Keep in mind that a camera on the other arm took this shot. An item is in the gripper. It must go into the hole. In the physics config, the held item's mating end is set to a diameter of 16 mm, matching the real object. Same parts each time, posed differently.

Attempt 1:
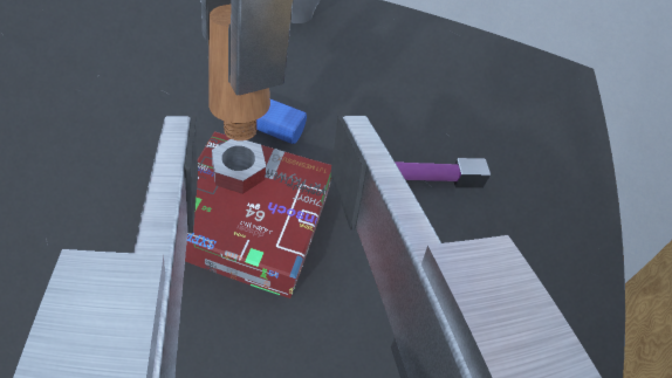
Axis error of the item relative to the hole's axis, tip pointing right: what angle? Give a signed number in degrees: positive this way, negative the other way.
2
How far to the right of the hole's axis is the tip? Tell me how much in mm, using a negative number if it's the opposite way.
0.8
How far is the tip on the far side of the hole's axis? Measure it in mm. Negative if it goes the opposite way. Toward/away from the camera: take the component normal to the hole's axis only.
-2.0
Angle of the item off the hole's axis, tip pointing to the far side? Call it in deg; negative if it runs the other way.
-5
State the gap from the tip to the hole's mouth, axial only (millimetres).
22.3

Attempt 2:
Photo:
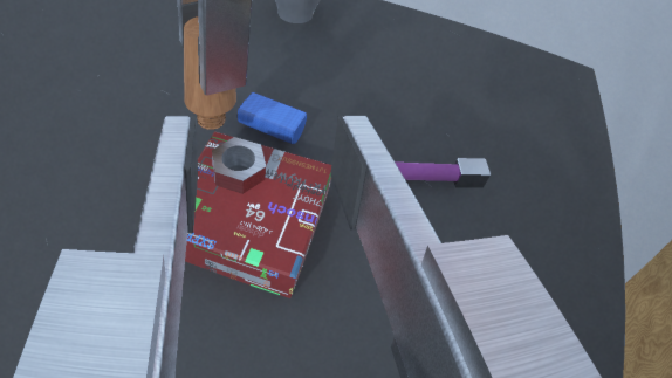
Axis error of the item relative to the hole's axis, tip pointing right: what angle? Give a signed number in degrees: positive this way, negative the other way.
0
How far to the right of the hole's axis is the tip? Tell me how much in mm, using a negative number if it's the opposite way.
-14.1
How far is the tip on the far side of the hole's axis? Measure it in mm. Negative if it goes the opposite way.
28.1
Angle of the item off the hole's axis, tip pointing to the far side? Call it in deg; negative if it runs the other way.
0
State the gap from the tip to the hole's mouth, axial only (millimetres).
0.2

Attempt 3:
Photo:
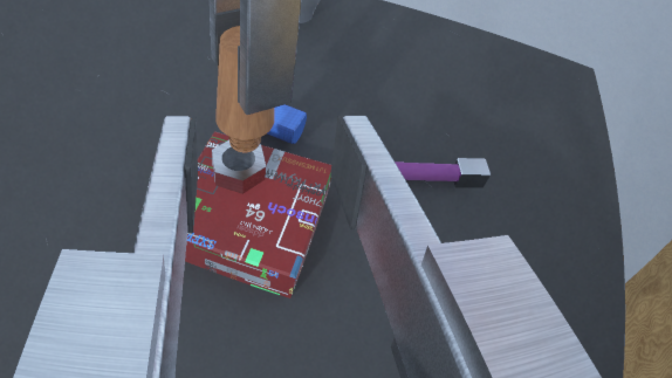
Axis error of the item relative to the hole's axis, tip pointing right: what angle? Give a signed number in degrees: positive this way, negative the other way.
0
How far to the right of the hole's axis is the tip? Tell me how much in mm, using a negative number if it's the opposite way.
3.0
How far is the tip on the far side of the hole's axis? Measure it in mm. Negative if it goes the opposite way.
1.4
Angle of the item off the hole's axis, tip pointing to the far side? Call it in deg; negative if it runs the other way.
0
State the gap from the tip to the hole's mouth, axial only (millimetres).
11.0

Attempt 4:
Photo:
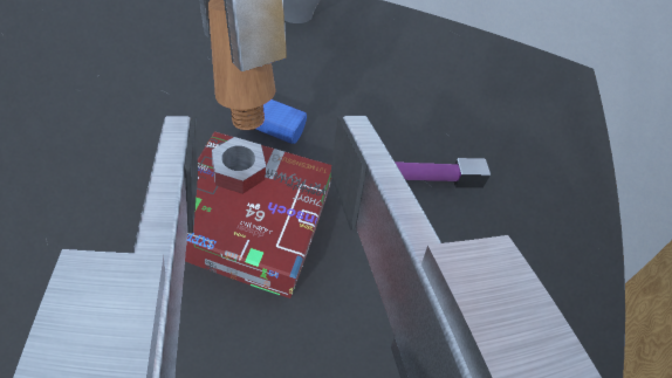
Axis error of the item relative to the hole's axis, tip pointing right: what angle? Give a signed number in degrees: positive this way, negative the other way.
6
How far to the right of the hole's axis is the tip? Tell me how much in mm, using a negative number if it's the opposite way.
4.6
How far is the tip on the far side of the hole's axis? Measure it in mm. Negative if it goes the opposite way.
2.2
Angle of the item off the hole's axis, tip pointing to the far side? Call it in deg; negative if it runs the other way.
-9
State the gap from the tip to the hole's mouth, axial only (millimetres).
24.8

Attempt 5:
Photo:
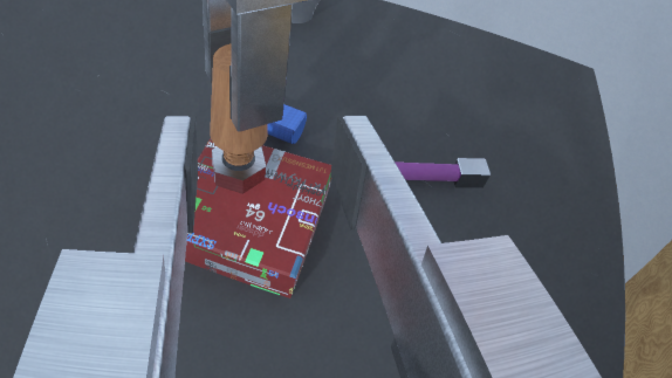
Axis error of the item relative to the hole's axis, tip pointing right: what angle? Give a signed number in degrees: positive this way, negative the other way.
0
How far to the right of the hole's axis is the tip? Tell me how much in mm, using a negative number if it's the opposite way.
0.0
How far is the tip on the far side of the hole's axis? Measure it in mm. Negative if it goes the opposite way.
0.0
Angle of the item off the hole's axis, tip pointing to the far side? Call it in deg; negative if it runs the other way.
0
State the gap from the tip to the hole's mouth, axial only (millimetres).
2.6

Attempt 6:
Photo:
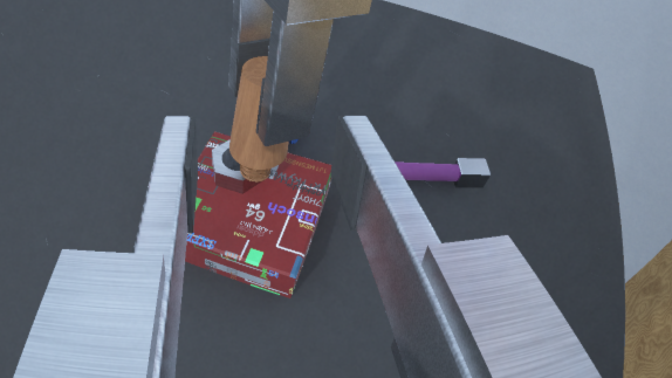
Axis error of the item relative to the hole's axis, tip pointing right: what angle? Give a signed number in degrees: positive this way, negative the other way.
-3
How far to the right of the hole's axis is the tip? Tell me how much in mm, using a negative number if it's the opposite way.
8.7
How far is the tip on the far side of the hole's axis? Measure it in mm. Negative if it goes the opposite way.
-8.7
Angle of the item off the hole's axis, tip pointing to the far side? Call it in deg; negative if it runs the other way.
-2
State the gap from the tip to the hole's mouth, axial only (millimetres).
0.7

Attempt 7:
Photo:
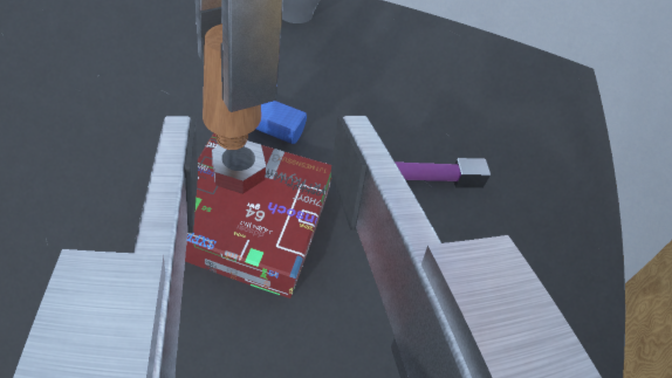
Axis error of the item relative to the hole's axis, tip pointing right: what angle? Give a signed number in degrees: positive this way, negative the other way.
0
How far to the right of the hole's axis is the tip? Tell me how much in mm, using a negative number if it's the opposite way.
-3.3
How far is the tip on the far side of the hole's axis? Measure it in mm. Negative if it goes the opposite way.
2.2
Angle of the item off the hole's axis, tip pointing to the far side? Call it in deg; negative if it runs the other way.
0
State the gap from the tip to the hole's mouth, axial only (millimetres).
11.9

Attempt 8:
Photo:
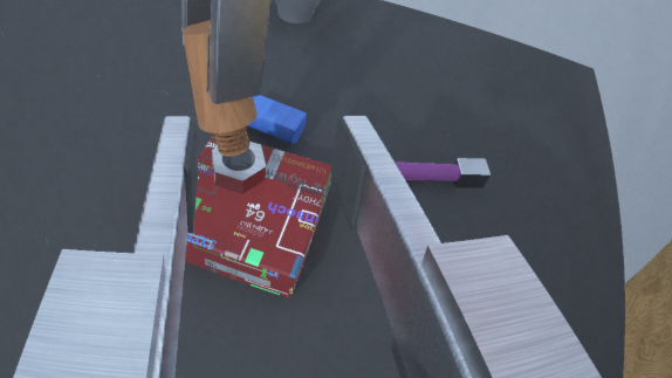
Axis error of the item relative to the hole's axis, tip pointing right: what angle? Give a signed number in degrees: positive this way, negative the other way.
11
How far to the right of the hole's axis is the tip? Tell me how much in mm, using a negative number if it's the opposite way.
-2.2
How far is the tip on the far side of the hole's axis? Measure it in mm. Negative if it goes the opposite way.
-6.7
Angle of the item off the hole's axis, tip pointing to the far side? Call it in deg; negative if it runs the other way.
-18
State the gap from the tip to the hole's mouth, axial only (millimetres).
15.0
